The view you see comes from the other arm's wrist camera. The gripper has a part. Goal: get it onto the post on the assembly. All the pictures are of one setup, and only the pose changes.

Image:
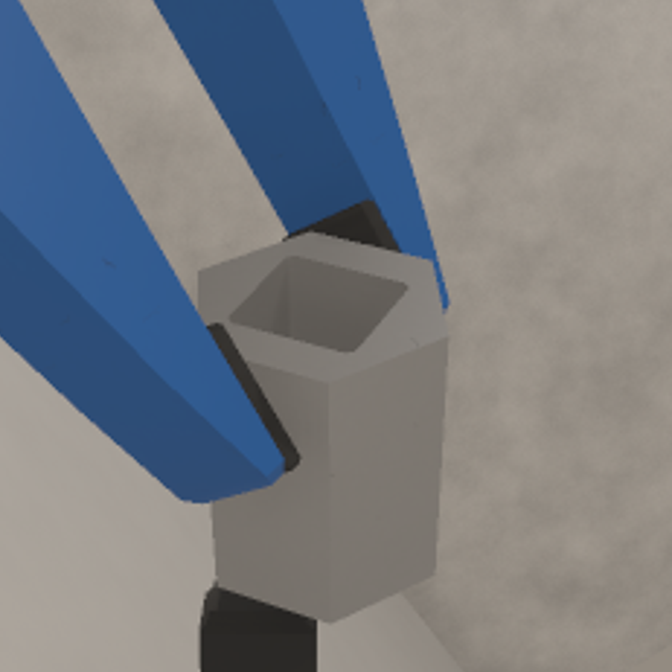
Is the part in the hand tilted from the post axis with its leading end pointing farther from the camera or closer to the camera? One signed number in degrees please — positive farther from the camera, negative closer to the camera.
20

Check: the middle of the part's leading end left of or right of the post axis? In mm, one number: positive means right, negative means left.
6.9
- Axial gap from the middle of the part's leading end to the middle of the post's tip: 7.2 mm

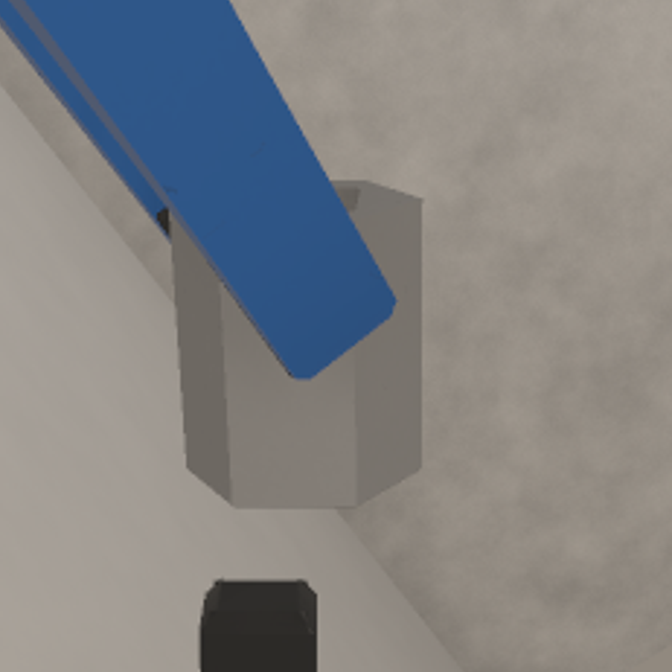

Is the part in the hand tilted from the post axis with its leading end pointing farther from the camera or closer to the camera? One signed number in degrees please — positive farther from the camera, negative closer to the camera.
3

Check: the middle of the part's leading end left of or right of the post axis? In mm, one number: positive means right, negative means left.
5.0
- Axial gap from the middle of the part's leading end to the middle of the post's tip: 12.1 mm

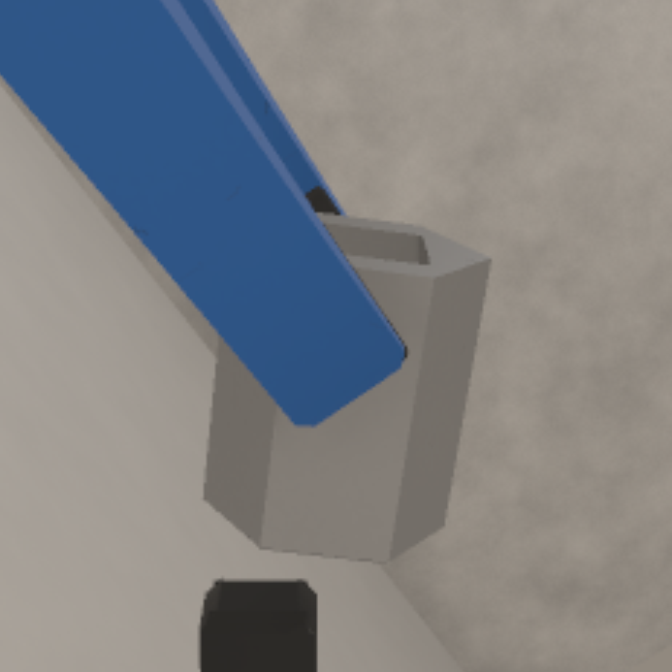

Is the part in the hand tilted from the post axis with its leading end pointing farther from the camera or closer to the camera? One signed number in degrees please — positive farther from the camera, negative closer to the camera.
3

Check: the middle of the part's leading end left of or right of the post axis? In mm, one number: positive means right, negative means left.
7.1
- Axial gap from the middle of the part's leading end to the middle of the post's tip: 9.3 mm

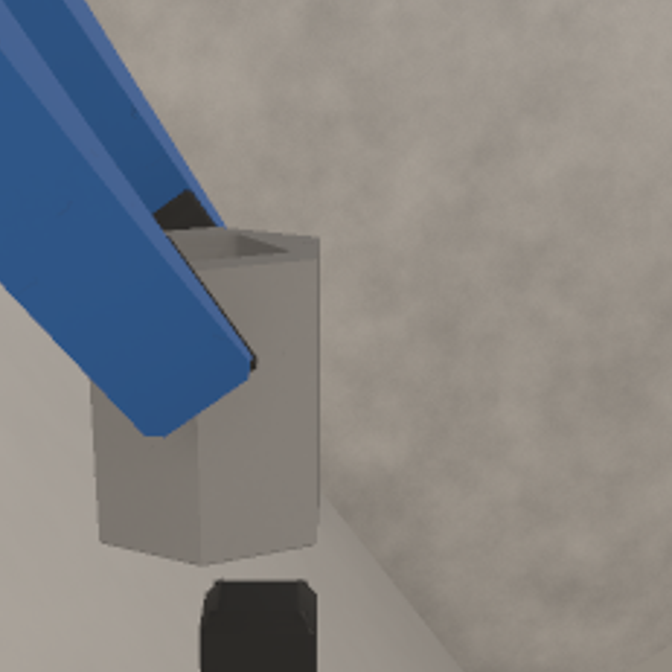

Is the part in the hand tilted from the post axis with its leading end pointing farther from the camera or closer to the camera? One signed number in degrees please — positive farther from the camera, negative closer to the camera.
0

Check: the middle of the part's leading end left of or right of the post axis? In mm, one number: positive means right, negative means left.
-4.8
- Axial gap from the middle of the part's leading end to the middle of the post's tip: 8.2 mm

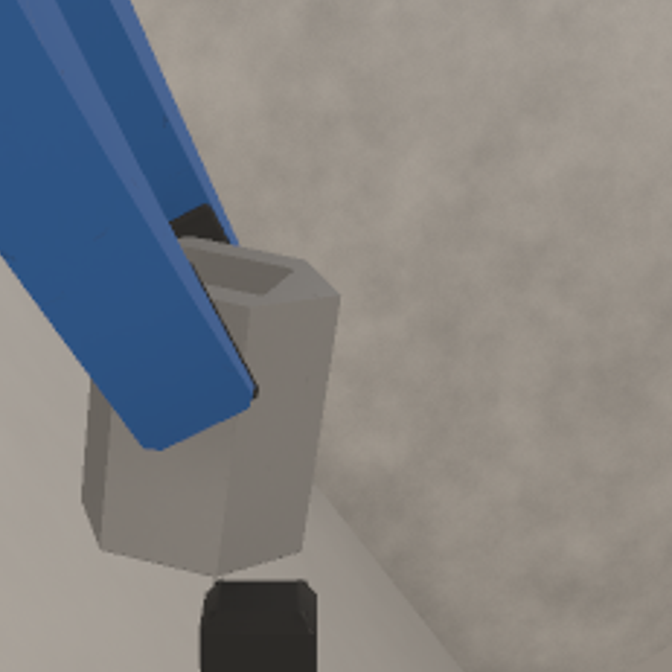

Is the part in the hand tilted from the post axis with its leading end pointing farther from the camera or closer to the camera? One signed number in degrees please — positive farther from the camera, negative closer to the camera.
4

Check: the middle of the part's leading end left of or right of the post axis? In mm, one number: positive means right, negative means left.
-7.5
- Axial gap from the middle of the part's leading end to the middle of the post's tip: 5.5 mm

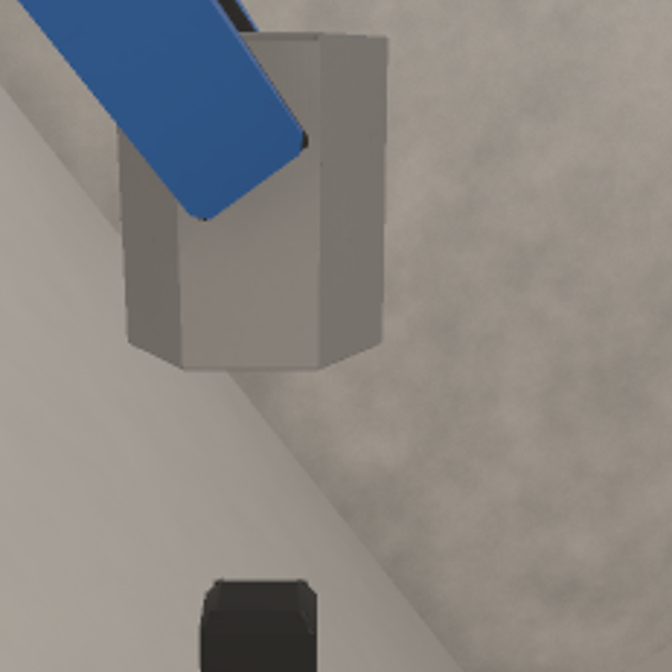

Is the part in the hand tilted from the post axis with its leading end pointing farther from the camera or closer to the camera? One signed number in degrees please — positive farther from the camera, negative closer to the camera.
0

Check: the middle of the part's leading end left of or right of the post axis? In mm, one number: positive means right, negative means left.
0.0
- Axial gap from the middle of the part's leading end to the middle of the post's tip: 27.8 mm
